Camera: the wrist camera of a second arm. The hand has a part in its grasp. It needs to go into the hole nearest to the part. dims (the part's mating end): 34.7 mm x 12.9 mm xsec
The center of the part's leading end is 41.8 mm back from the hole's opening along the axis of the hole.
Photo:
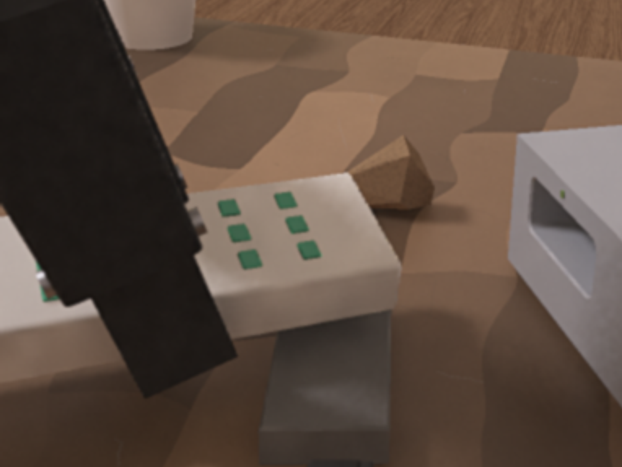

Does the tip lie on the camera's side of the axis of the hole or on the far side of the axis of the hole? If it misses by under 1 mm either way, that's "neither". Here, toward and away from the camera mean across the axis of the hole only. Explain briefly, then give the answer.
Tip at (371, 238), hole at (559, 234)
Gap along the axis ≈ 41.8 mm
Pushed straight in, it lands at (547, 217)
Its miss has a component of 9.5 px away from the camera
Scale that way ≈ 1.7 px/mm
Offset = 9.5 / 1.7 = 5.6 mm
So: far side
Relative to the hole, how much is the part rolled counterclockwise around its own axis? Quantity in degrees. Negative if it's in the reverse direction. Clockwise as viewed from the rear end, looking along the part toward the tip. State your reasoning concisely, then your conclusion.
Across its tip, its midline runs from (369, 258) to (374, 216)
Matched to the hole, that would run from (371, 261) to (372, 214)
So it's rolled about 11° clockwise
So: -11
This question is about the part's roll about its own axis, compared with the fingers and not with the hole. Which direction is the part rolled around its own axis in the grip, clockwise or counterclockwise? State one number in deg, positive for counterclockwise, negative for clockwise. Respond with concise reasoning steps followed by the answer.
Across its tip, its midline runs from (369, 258) to (374, 216)
Square in the fingers, that would run from (370, 260) to (373, 215)
So it's rolled about 7° clockwise
So: -7
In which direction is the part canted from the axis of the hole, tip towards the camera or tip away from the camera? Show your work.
If it were straight, the part would be seen about 77° from end-on
It's seen about 72° from end-on
Its rear end leans 77 - 72 = 5° towards the camera, so its tip points away from the camera
So: away
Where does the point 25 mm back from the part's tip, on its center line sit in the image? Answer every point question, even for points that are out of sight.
(257, 256)
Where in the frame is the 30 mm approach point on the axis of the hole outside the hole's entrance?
(433, 250)
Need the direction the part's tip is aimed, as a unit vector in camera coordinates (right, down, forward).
[0.89, -0.11, 0.45]
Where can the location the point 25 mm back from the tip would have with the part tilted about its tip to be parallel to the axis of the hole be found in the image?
(255, 251)
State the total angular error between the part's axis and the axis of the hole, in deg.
5 degrees
